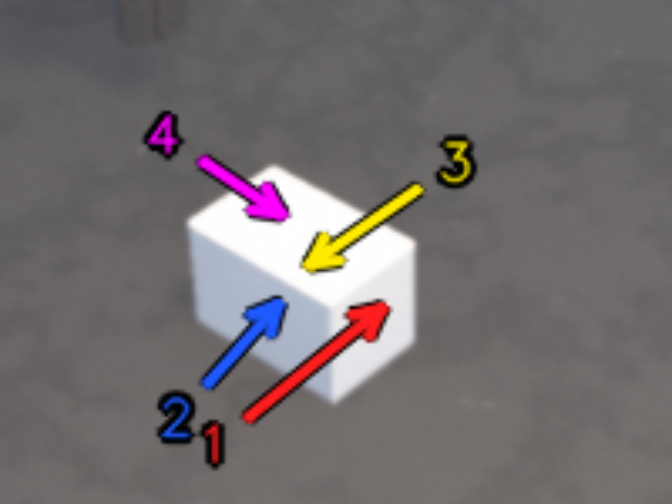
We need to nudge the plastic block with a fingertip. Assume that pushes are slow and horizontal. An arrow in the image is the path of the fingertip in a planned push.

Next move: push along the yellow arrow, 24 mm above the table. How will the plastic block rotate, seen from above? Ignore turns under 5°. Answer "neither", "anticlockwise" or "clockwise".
neither
